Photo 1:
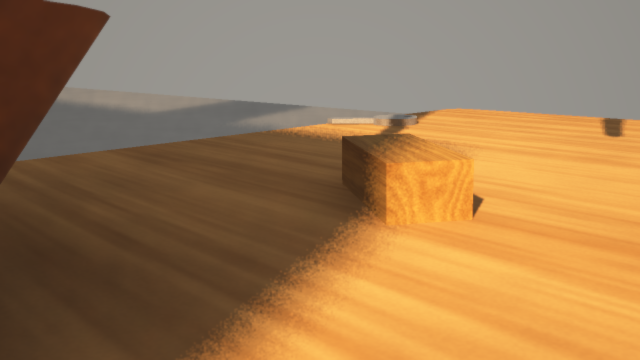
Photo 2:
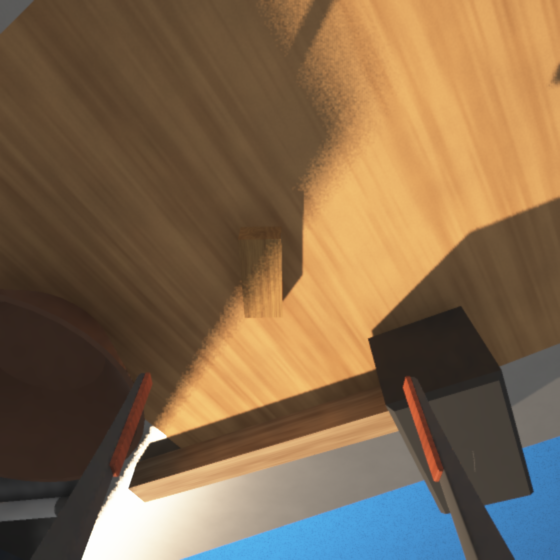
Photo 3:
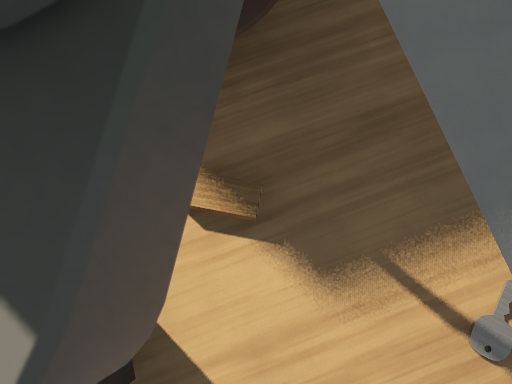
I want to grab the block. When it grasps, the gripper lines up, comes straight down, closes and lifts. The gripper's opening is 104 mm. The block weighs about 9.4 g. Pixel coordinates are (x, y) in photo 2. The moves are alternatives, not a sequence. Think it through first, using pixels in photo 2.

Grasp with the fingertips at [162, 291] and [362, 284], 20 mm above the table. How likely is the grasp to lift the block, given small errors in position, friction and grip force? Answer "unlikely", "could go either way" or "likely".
Way in: clear.
Between the pads: nothing. They close 6 mm short of it.
Answer: unlikely

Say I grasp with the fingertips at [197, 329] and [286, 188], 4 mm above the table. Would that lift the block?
Way in: clear.
The fingers overlap it by 11 mm from their tips.
They meet a corner or a slope.
That's too steep for friction to hold.
Answer: No

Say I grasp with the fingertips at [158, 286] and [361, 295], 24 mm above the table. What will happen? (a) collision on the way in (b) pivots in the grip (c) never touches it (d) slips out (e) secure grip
Way in: clear.
Between the pads: nothing. They close 9 mm short of it.
Answer: c
